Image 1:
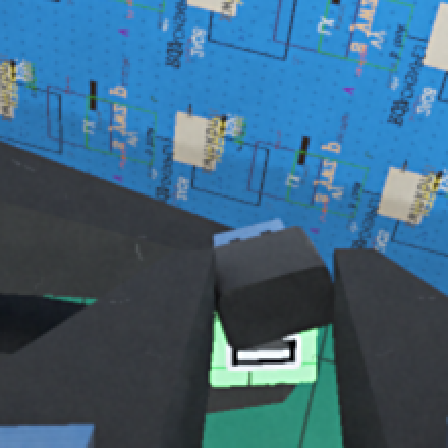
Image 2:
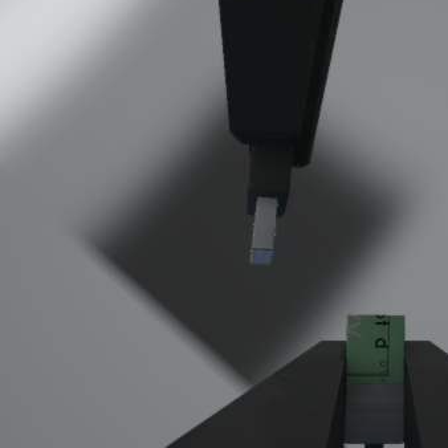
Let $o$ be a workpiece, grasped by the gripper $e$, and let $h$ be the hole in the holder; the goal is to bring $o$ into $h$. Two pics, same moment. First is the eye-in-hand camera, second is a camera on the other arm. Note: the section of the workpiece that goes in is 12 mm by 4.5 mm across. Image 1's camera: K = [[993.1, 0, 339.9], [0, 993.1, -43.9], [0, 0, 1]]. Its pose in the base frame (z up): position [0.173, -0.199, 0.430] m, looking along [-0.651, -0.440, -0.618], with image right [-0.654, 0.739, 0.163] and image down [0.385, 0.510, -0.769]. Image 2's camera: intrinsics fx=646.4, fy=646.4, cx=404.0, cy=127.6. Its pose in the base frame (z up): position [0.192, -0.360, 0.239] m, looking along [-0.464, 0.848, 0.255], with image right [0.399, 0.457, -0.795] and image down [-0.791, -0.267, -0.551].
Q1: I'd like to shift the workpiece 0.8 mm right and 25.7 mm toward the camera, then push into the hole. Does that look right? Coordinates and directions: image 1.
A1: Not yet. That move goes the wrong way. Tilt the workpiece's rear end 6° left, pivoting on its tip. Turn it 12° clockwise, as seen from its rear end. Shift the workpiece 0.8 mm right and 25.7 mm away from the camera. Then push it straight in.
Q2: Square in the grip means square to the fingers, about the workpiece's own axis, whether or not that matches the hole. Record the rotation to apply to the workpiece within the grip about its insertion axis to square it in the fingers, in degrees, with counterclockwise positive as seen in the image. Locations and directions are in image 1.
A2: -12°
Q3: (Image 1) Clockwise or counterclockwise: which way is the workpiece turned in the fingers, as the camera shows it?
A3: counterclockwise
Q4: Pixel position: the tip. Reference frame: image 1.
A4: (248, 239)
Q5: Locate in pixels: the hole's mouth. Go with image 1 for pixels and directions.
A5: (263, 352)
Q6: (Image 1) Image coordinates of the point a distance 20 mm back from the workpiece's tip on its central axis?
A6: (266, 280)
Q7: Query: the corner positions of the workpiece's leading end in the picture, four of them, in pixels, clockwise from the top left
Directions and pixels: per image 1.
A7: (211, 235), (279, 217), (284, 242), (216, 260)
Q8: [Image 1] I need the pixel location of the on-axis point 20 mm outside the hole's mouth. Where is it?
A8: (269, 404)
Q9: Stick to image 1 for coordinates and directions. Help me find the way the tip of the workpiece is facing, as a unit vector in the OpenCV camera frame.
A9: [-0.23, -0.04, 0.97]
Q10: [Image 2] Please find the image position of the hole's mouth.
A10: (376, 318)
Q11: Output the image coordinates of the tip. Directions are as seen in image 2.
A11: (261, 257)
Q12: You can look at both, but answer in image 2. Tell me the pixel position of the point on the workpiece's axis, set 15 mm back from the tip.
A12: (267, 193)
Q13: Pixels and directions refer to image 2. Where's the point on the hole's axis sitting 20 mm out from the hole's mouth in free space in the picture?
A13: (377, 228)
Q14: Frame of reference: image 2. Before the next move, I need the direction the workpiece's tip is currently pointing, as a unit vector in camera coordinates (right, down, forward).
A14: [0.00, 0.89, -0.45]
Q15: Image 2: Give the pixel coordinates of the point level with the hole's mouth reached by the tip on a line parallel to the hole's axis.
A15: (256, 316)
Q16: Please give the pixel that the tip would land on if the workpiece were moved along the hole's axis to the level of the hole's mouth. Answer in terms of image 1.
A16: (246, 217)
